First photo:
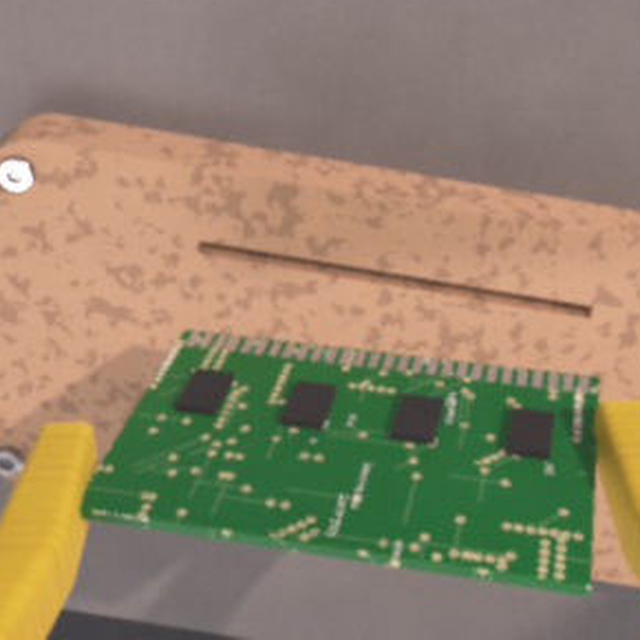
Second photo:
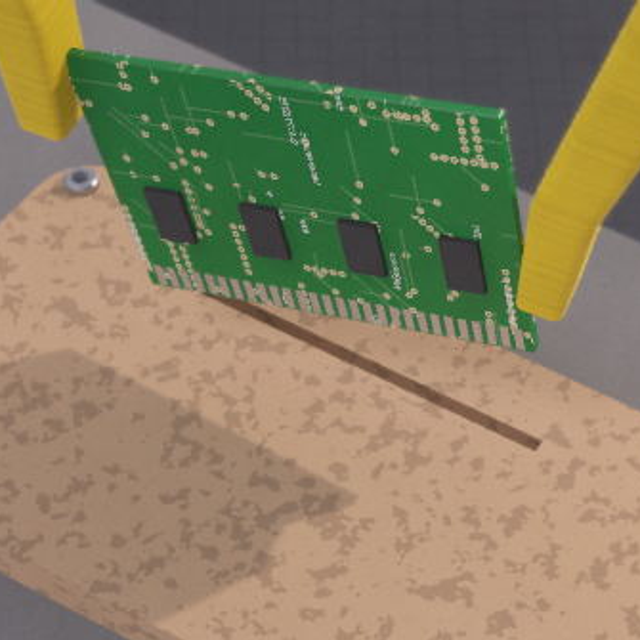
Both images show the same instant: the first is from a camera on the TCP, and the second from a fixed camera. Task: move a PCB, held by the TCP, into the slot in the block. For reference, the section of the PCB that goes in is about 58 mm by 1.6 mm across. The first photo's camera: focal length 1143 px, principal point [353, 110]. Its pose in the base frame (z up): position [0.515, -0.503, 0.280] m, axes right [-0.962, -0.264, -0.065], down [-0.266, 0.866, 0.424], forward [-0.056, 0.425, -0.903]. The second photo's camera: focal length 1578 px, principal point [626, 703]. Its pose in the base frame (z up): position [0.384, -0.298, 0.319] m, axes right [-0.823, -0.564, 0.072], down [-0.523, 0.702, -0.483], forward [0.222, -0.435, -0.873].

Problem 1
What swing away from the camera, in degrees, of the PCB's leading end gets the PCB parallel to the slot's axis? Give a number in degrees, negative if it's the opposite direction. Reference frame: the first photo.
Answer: -2
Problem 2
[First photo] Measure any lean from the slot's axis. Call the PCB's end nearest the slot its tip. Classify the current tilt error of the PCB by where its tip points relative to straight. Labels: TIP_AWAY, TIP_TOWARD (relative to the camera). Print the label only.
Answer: TIP_AWAY
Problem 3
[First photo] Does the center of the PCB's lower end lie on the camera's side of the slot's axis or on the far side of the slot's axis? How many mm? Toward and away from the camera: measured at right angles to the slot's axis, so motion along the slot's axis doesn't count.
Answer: 4 mm to the far side
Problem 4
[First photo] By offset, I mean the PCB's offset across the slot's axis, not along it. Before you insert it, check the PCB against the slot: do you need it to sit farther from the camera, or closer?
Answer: Closer
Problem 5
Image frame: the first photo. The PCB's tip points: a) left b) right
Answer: b
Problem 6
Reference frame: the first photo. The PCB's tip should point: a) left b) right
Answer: a
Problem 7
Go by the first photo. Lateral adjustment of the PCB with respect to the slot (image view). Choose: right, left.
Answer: Right
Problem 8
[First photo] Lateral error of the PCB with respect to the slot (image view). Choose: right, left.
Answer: Left
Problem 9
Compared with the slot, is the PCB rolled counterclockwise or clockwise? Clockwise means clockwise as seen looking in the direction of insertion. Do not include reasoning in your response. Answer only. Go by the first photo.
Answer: Counterclockwise
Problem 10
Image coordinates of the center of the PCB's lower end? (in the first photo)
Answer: [384, 356]
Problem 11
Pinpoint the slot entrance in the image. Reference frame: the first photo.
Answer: [395, 279]
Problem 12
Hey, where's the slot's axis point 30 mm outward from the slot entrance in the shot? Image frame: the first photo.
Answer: [388, 415]
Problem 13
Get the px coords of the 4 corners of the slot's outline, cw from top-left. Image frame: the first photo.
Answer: [201, 241], [591, 306], [588, 318], [200, 253]
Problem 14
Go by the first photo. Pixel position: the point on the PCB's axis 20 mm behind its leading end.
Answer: [352, 450]
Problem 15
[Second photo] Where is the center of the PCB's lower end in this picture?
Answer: [340, 314]
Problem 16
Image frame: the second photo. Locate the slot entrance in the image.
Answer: [365, 364]
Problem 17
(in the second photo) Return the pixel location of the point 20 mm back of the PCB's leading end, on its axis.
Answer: [307, 196]
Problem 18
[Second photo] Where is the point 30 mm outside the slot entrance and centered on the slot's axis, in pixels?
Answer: [348, 210]
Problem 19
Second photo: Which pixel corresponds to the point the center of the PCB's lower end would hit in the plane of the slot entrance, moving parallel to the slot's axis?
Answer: [348, 379]
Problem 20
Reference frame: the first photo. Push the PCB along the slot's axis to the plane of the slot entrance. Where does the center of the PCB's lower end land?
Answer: [388, 299]
